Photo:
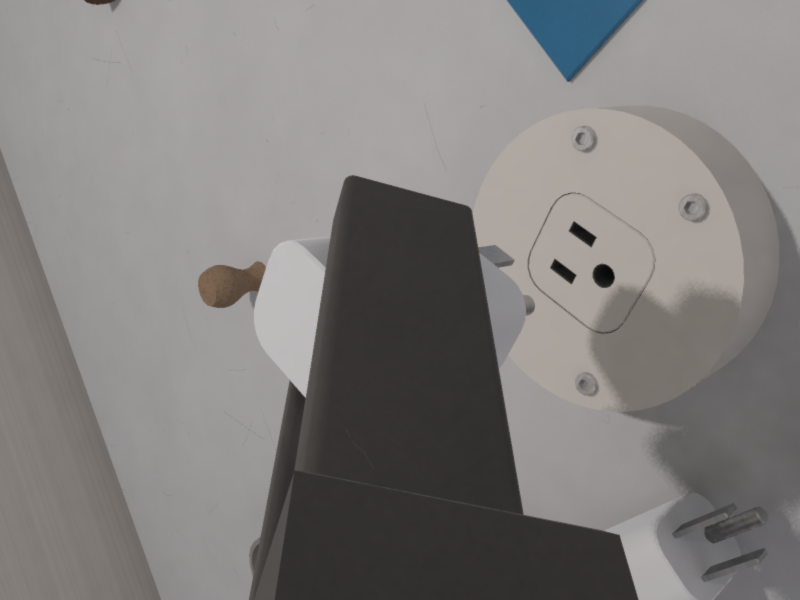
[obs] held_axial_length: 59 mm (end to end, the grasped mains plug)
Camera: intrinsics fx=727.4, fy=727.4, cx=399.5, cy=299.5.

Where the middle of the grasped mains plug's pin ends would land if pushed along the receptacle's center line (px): (600,258)
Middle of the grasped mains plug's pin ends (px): (508,289)
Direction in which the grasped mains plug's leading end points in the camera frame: [0.69, -0.14, 0.71]
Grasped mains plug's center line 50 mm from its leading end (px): (349,324)
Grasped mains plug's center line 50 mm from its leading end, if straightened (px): (344,345)
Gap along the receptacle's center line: 40.6 mm
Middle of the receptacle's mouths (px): (586,263)
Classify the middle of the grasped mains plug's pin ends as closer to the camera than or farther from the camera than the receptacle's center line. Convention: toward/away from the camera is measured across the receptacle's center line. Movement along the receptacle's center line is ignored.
Closer
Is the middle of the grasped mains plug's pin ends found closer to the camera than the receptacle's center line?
Yes
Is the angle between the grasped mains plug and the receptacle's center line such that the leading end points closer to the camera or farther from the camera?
Farther
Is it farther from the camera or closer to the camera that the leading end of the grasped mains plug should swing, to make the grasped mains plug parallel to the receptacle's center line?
Closer
